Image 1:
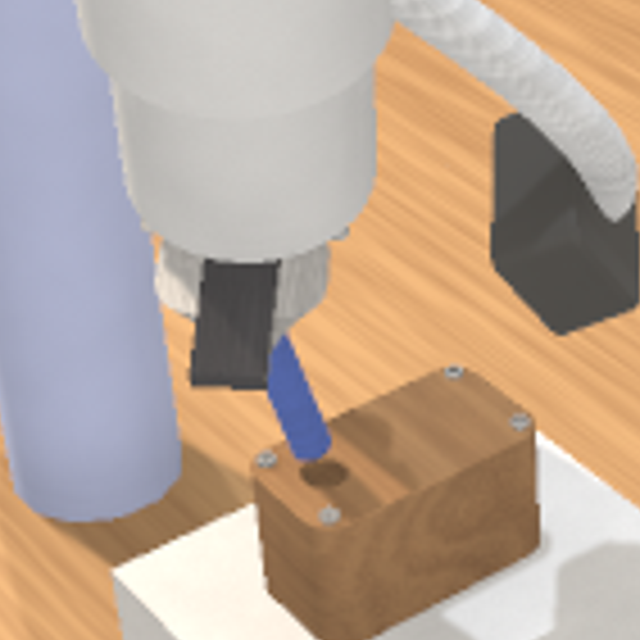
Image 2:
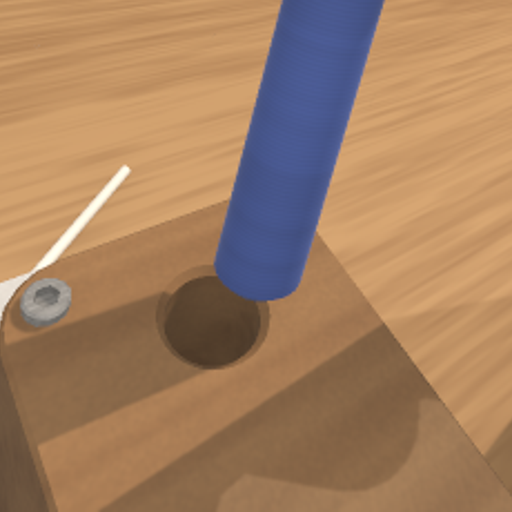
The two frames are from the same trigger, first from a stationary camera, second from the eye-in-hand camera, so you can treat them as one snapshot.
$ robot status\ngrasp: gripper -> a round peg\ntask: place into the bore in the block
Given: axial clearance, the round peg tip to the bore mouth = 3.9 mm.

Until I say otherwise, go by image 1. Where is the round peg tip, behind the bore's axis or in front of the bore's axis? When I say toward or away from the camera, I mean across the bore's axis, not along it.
Behind
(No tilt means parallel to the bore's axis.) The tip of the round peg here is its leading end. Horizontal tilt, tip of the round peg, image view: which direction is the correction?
Left
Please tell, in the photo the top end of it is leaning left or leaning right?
left
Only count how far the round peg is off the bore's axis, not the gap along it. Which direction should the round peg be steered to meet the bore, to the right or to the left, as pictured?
It should be steered to the right.
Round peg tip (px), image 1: [314, 451]
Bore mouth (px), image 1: [325, 471]
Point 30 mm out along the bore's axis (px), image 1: [315, 379]
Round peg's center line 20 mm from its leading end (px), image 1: [289, 392]
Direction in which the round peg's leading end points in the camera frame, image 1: [0.23, 0.79, 0.56]
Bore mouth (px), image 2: [214, 313]
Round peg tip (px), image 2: [255, 278]
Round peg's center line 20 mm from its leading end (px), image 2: [295, 133]
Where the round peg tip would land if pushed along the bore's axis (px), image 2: [248, 298]
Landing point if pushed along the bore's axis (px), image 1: [315, 463]
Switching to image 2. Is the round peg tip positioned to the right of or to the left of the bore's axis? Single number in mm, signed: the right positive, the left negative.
3
